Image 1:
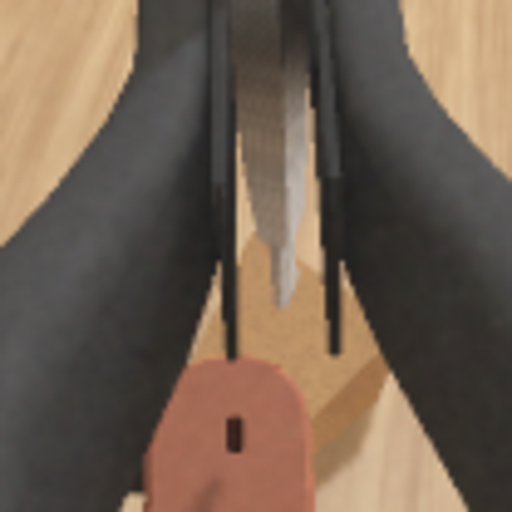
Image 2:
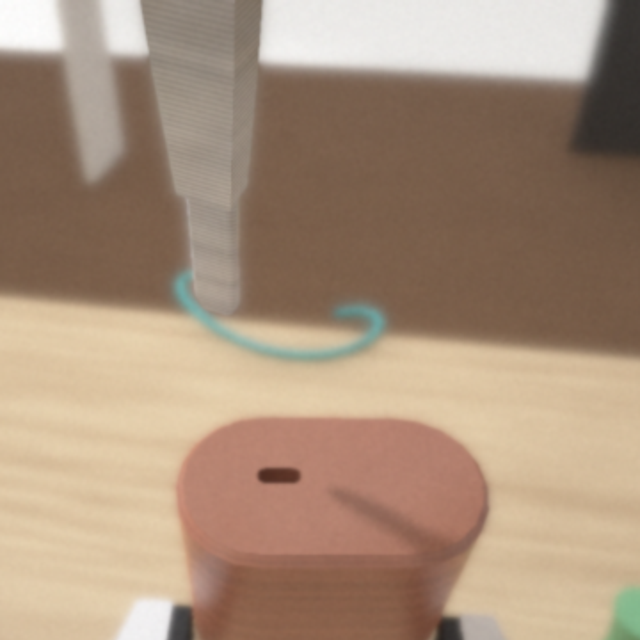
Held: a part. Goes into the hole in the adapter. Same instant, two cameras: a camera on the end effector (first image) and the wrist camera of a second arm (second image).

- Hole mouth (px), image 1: (234, 434)
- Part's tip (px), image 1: (285, 296)
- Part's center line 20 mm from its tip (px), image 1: (275, 148)
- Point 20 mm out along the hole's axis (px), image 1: (224, 303)
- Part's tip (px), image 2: (217, 309)
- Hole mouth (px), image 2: (279, 475)
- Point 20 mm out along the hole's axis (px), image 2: (287, 289)
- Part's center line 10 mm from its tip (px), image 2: (211, 188)
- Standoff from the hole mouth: 14 mm
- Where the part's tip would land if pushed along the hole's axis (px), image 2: (224, 426)
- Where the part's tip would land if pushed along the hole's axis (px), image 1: (288, 383)
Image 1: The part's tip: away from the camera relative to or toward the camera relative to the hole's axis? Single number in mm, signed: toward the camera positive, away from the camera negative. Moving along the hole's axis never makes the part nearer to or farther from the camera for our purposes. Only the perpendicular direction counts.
-5
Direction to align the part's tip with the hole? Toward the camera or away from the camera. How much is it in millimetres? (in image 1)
Toward, 5 mm
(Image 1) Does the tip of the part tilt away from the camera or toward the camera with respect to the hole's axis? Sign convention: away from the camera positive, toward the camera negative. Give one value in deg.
0
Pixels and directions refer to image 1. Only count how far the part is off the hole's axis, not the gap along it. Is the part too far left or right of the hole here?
right
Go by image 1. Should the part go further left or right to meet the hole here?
left
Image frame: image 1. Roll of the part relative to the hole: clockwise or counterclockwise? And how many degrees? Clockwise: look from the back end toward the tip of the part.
Clockwise, 23 degrees
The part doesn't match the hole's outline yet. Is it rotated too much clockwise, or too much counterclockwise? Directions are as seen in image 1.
It's rotated too much clockwise.
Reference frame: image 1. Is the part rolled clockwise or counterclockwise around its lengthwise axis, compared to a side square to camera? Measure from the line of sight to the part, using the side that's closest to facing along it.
Clockwise
